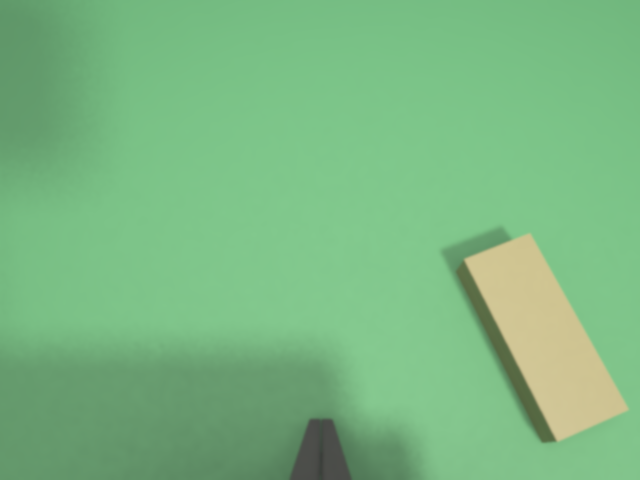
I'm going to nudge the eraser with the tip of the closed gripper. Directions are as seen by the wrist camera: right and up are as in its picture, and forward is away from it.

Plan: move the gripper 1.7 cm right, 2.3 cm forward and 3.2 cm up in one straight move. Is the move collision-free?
No.
